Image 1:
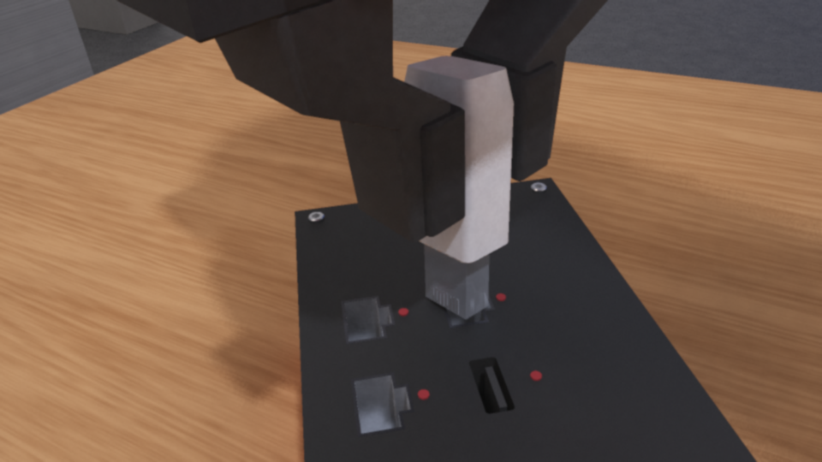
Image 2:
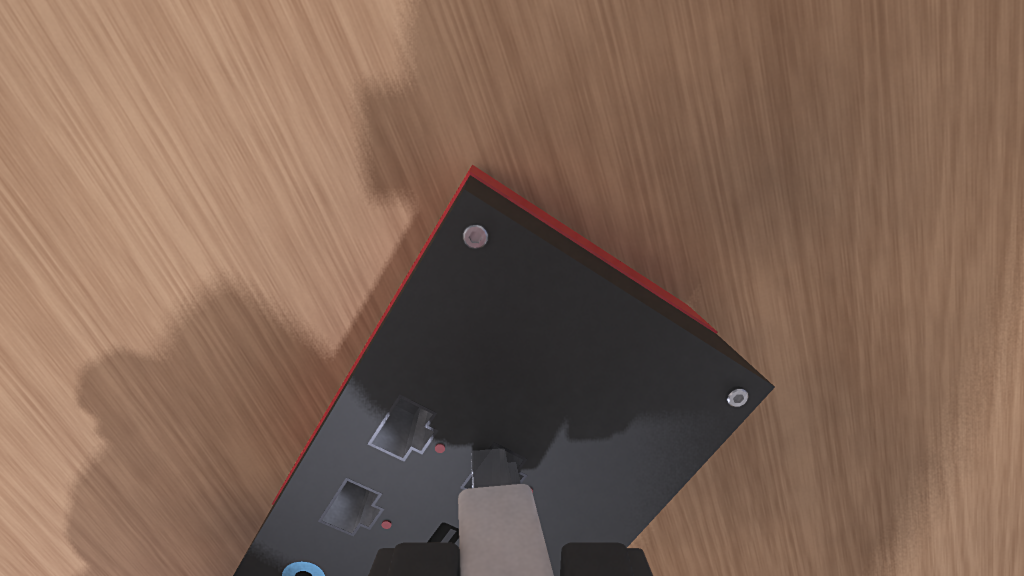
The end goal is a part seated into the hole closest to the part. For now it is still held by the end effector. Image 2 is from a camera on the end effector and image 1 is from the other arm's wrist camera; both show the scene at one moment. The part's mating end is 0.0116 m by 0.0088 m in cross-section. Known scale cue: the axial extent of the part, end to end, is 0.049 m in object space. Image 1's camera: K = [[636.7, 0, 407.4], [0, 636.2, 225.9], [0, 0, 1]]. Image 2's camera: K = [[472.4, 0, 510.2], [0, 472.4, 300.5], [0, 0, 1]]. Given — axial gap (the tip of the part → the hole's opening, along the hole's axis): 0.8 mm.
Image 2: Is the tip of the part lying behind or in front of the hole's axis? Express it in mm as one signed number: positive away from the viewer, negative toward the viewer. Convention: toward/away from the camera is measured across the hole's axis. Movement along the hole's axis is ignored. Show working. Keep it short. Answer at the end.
Image 2: tip at [488, 474], hole at [493, 473]
Image 1: tip at [456, 302], hole at [461, 304]
Let g be the gap along the axis, d the offset away from image 2's camera, and s the offset to the right in image 2
s ≈ -1.0 mm
In image 2 it looks 0.1 mm out along the axis: 0.65 g + 0.76 d + 0.01 s = 0.1
In image 1 it looks 0.4 mm out along the axis: 0.75 g - 0.46 d + 0.47 s = 0.4
Solving: g = 0.8 mm, d = -0.6 mm
So: -0.6
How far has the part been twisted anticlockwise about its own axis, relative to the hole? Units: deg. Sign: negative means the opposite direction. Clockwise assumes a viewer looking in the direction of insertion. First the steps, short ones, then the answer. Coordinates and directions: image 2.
Across its tip, its midline runs from [466, 476] to [510, 472]
Matched to the hole, that would run from [469, 465] to [506, 482]
So it's rolled about 33° anticlockwise
So: 33
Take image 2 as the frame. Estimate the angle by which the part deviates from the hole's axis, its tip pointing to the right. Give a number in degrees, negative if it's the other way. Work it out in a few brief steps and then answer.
Tip at [488, 474]
20 mm back along its center line: [498, 551]
If it were straight, that would be at [488, 559]
The difference has a component of 10.4 px to the right
At about 6.25 px/mm, that's 10.4 / 6.25 = 1.7 mm
Its tail end leans asin(1.7 / 20) = 5° that way, so its tip points to the left
So: -5
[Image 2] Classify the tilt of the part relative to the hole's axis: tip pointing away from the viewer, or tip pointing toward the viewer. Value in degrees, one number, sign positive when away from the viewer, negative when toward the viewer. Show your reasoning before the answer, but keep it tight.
If it were straight, the part would be seen about 40° from end-on
It's seen about 36° from end-on
Its tail end leans 40 - 36 = 4° toward the viewer, so its tip points away from the viewer
So: 4
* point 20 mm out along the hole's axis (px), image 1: [461, 225]
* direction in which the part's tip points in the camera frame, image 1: [0.04, 0.88, 0.47]
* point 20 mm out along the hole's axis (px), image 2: [494, 557]
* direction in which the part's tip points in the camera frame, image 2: [-0.13, -0.27, 0.95]
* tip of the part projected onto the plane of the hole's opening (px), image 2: [488, 471]
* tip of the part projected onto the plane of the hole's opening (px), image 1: [456, 305]
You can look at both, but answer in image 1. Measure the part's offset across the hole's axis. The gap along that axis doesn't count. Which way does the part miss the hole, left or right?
left
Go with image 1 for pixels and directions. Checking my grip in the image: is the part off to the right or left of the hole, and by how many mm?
Left, 1.1 mm
